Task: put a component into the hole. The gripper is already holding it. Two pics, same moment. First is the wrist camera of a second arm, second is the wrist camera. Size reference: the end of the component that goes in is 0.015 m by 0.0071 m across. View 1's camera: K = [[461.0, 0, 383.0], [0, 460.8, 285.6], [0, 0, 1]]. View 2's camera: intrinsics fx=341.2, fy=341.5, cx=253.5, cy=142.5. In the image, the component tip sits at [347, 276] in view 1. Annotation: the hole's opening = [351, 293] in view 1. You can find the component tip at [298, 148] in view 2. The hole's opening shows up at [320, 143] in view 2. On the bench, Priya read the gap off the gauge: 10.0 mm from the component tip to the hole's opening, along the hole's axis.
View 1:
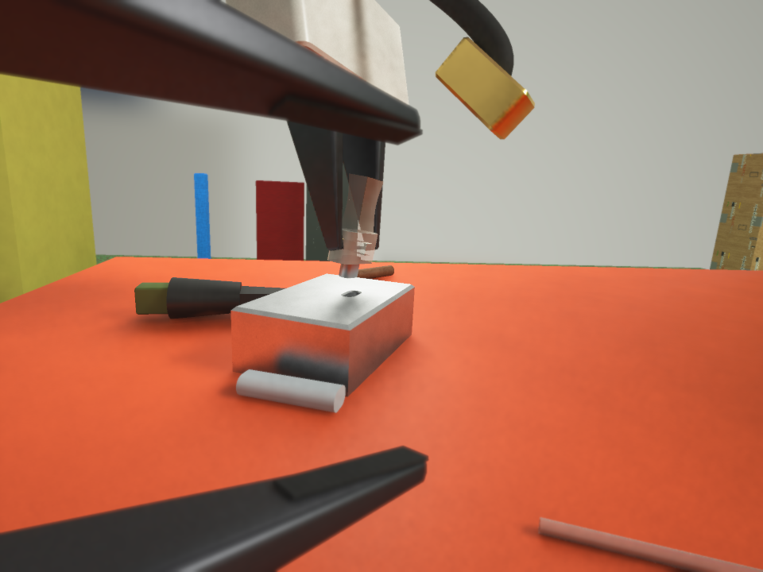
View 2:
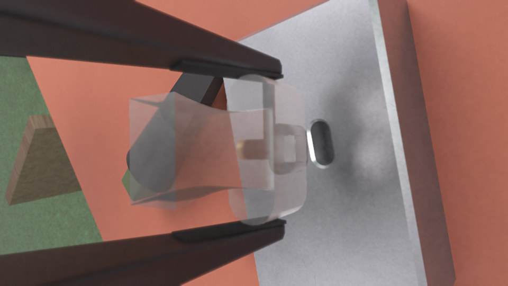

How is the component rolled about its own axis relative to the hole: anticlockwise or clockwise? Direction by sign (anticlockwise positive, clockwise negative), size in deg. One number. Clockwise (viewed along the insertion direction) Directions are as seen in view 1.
-7

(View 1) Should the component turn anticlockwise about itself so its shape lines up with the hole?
Yes

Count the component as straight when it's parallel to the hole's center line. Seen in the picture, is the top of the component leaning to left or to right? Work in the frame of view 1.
right

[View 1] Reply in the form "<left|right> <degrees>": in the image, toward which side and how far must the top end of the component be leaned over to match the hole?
left 9

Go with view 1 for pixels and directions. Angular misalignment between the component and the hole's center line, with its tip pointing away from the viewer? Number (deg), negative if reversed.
-2

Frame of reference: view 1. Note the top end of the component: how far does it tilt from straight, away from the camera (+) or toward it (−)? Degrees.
2°

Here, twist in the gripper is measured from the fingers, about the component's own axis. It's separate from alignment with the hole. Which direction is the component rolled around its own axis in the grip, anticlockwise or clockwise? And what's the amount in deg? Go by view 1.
0°

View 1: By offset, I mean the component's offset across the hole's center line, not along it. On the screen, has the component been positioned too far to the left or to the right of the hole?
It has been positioned too far to the left.
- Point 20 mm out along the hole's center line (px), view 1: [352, 260]
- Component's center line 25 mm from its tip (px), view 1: [355, 235]
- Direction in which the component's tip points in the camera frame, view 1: [-0.20, 0.97, 0.17]
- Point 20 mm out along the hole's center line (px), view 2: [287, 151]
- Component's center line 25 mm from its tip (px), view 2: [254, 149]
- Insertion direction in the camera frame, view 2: [0.64, -0.11, 0.76]
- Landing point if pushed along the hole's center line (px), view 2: [314, 145]
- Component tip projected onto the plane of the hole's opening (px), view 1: [347, 293]

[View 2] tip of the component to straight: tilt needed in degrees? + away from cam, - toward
-7°

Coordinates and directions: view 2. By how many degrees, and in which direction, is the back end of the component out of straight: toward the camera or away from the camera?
7°, toward the camera
